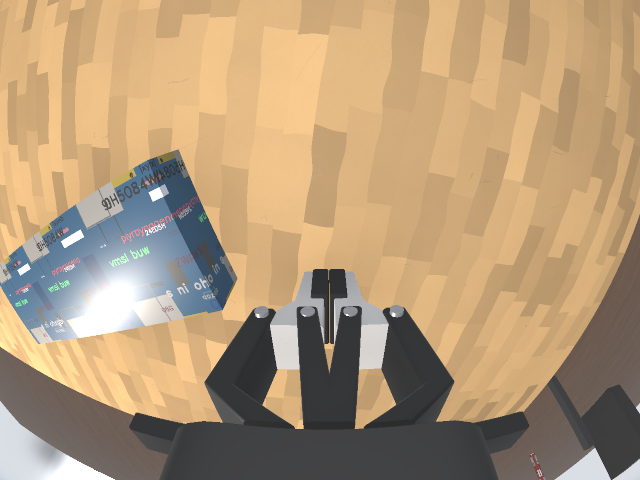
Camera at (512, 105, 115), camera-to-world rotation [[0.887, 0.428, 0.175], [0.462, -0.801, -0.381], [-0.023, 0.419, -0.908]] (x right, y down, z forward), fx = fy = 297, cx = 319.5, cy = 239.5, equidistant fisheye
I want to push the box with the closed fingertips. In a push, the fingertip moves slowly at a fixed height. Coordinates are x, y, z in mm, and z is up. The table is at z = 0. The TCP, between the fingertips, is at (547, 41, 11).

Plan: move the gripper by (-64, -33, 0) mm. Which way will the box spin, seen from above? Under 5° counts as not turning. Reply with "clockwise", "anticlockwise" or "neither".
neither
